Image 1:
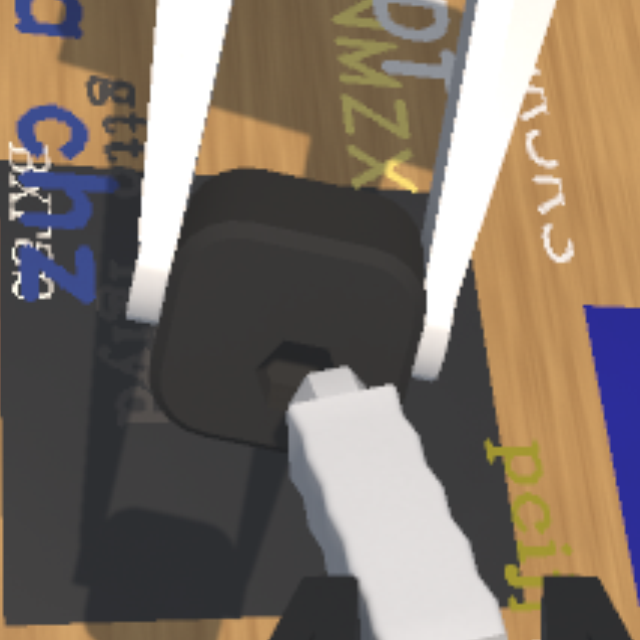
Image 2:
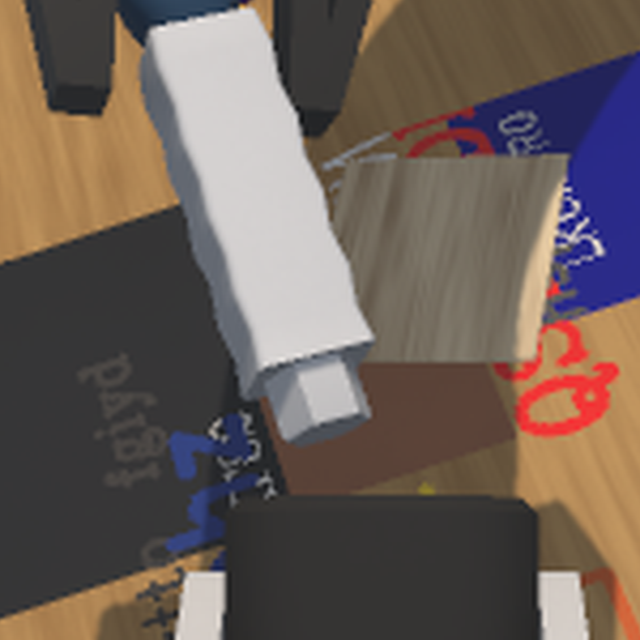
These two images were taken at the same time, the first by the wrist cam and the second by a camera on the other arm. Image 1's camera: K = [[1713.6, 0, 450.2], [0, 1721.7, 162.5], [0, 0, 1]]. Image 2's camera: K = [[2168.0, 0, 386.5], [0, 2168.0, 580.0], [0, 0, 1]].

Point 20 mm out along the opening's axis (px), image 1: (289, 482)
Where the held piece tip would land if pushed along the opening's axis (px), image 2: (328, 503)
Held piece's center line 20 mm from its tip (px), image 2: (256, 217)
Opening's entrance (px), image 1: (297, 378)
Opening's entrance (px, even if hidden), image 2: (361, 504)
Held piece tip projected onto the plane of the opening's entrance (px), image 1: (329, 367)

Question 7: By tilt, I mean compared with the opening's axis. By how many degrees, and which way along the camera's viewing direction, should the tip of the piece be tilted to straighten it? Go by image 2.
8° away from the camera

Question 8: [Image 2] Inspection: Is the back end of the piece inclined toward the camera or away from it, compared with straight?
The back end is inclined 8° away from the camera.
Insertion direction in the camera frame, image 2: [0.00, 1.00, -0.02]

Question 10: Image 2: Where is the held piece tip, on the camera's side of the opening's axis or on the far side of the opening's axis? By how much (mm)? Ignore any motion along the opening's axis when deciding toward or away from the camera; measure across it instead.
2 mm to the camera's side

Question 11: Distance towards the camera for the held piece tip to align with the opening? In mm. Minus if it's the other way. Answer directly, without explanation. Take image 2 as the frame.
-2

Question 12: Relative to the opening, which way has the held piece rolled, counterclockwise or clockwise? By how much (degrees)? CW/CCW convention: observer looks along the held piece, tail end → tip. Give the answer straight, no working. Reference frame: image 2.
15° counterclockwise

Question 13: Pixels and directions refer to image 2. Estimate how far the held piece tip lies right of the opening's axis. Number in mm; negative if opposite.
-3

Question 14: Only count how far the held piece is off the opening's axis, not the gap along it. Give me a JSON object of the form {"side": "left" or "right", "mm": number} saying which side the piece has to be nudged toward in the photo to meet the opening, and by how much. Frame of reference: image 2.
{"side": "right", "mm": 3}
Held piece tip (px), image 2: (328, 430)
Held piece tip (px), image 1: (327, 397)
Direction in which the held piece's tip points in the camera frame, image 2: [0.32, 0.94, -0.14]
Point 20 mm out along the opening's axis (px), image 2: (361, 274)
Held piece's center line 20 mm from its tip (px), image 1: (387, 537)
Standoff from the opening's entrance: 6 mm
